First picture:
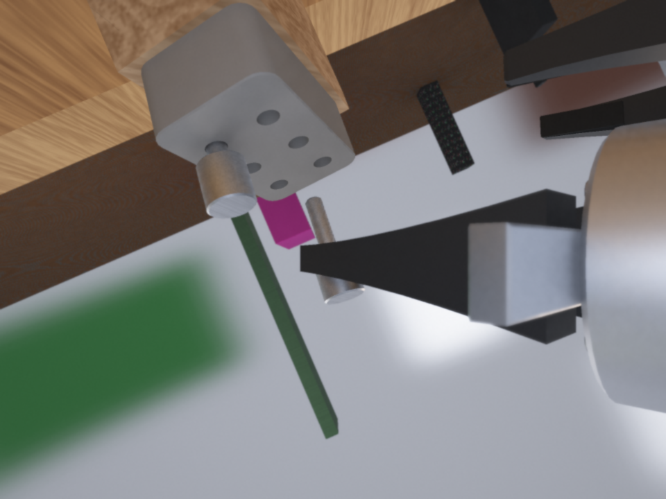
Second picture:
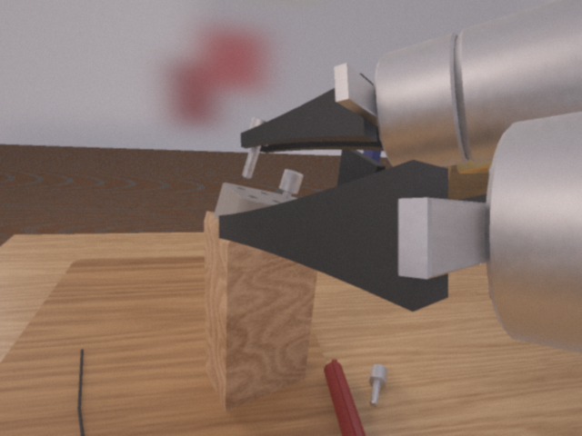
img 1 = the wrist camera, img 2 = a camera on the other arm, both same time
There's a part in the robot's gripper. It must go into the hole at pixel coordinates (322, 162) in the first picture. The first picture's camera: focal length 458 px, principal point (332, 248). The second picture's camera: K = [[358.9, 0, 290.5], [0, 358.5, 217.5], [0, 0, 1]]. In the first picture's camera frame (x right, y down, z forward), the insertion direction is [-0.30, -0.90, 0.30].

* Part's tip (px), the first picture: (312, 199)
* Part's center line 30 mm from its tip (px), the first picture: (338, 277)
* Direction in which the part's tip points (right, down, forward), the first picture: [-0.30, -0.90, 0.30]
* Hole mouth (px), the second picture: (253, 197)
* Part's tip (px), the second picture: (246, 177)
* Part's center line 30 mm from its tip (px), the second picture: (260, 131)
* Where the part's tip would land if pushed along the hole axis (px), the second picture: (242, 191)
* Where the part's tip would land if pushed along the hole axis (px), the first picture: (305, 176)
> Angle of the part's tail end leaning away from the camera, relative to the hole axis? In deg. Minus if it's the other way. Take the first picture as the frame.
0
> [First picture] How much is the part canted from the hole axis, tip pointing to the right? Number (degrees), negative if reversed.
0
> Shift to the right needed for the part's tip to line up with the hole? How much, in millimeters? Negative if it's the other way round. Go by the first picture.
7.6
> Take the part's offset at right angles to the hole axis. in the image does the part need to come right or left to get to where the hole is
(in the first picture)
right
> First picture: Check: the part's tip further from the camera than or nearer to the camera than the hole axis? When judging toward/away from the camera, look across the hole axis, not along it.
Further
